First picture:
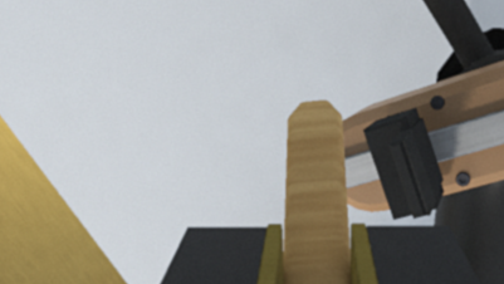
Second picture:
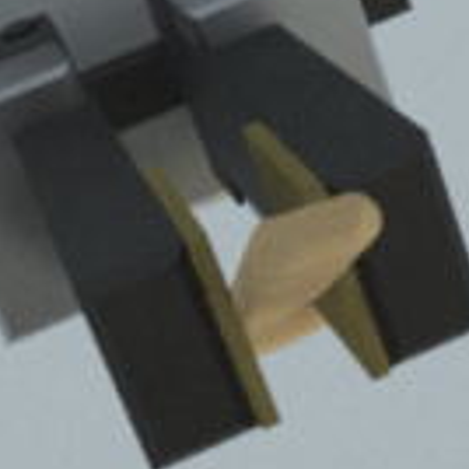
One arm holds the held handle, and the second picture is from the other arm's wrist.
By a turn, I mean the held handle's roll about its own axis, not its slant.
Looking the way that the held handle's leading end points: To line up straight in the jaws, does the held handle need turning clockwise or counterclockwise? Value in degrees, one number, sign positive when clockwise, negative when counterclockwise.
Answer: 5.3
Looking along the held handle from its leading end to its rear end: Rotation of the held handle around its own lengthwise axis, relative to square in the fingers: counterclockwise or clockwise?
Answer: Clockwise
